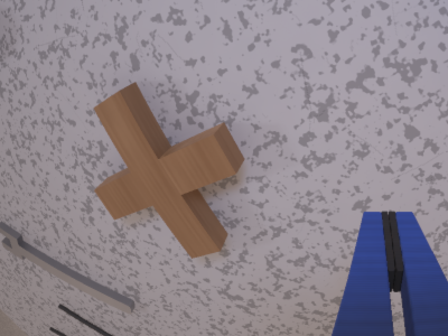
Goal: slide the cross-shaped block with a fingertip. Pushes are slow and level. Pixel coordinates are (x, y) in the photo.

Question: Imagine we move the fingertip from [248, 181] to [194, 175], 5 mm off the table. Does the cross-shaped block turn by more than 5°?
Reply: Yes.
